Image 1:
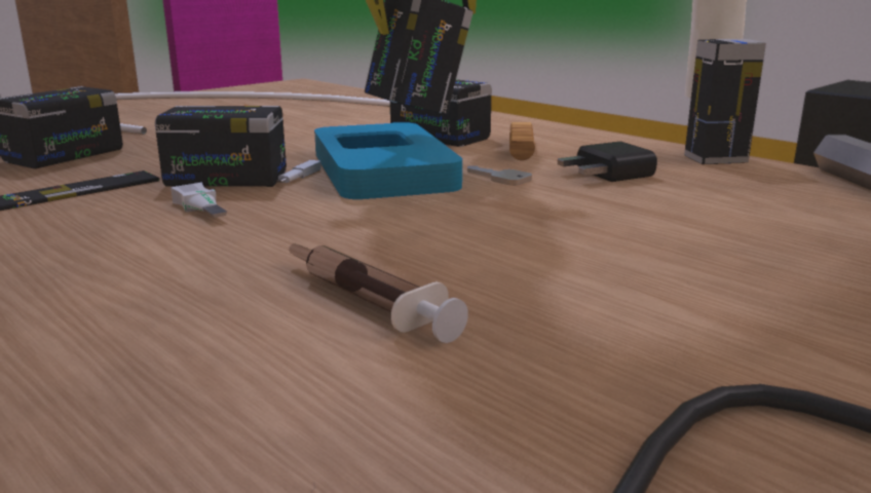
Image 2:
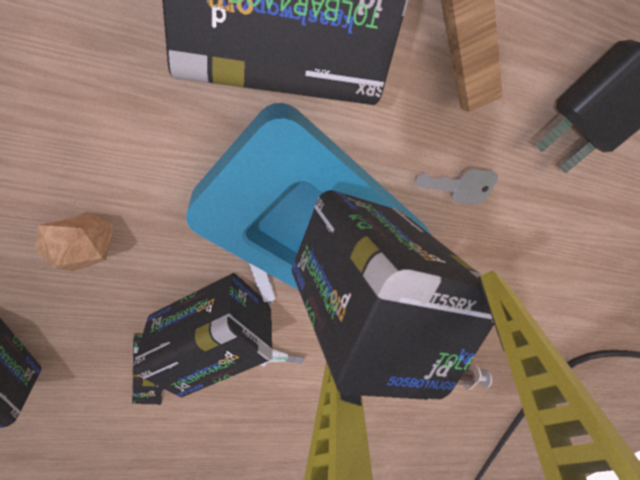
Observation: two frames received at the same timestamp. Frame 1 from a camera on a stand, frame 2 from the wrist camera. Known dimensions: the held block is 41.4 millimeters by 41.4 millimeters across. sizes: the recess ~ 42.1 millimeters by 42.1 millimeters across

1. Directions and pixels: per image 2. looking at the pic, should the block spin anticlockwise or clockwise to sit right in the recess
clockwise
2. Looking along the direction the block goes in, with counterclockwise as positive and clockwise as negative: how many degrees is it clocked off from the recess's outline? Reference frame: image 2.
21°
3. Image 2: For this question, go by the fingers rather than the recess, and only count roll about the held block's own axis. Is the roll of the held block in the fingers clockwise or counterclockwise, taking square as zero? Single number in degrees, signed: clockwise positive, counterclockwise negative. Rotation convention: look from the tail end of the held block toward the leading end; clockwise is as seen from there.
-22
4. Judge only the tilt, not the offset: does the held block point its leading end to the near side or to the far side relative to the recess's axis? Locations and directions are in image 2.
far side
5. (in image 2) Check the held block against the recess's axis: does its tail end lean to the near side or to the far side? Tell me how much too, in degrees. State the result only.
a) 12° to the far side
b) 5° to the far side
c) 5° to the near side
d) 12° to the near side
d
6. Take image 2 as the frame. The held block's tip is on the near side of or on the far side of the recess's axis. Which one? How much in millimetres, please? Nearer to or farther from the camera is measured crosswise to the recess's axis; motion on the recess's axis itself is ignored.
7.5 mm to the near side
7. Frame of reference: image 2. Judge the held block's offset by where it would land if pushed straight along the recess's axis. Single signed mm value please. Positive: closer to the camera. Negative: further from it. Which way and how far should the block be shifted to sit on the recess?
-7.5
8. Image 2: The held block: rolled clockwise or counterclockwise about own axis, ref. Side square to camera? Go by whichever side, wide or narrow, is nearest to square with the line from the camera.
counterclockwise
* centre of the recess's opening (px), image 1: (373, 139)
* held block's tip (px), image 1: (405, 103)
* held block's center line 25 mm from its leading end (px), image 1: (414, 63)
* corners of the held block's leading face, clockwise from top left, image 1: (362, 92), (412, 103), (448, 115), (397, 103)
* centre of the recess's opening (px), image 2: (302, 232)
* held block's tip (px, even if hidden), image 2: (348, 243)
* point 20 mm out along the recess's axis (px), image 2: (306, 260)
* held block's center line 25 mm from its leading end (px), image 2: (370, 273)
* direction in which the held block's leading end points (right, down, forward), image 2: [-0.26, -0.43, 0.86]
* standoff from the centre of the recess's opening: 22.6 mm
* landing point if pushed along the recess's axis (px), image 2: (339, 212)
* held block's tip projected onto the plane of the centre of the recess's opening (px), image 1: (405, 139)
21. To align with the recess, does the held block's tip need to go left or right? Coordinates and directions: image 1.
left
